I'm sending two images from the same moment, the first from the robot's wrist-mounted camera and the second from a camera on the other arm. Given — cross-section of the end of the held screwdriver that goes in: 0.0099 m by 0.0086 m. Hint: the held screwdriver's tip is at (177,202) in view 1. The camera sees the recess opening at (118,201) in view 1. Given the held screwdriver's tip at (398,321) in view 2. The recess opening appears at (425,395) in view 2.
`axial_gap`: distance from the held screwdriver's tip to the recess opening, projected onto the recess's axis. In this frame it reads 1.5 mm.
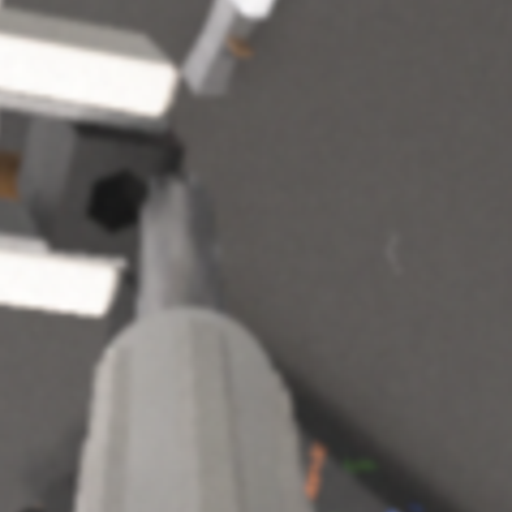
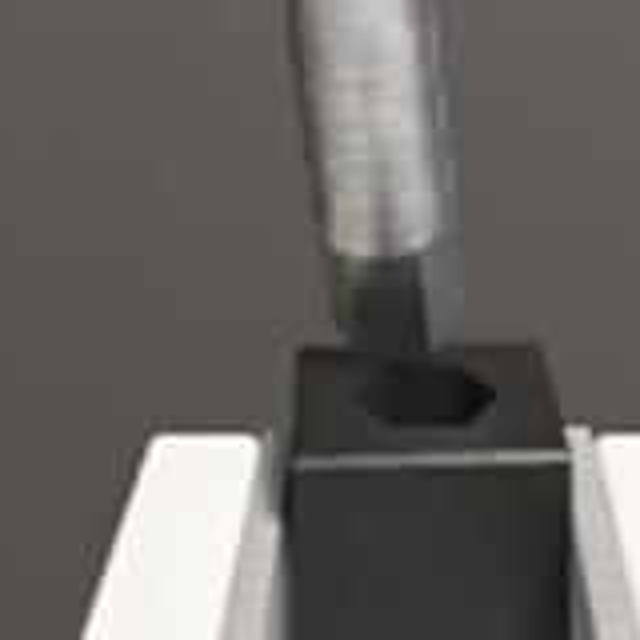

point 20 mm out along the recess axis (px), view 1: (157,262)
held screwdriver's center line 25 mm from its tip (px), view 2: (360,29)
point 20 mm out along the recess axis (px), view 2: (427,105)
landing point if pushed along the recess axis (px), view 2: (398,342)
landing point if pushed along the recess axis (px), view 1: (174,198)
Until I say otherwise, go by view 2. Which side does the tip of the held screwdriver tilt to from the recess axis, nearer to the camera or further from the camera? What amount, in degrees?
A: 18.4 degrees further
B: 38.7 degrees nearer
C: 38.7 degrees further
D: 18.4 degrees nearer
A
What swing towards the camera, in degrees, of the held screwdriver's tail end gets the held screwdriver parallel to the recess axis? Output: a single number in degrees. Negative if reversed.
-18.4
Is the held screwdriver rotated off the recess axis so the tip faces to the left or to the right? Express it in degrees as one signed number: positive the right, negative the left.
5.9
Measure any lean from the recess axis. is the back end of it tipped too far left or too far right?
left
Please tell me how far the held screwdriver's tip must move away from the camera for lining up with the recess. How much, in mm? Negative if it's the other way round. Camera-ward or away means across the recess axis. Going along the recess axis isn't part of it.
-8.1
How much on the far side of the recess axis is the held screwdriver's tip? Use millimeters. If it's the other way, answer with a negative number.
8.1
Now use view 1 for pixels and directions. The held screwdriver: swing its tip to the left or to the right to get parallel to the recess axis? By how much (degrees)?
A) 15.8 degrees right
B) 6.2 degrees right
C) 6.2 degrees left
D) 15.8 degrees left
D
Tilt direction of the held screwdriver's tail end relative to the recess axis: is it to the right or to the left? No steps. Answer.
left
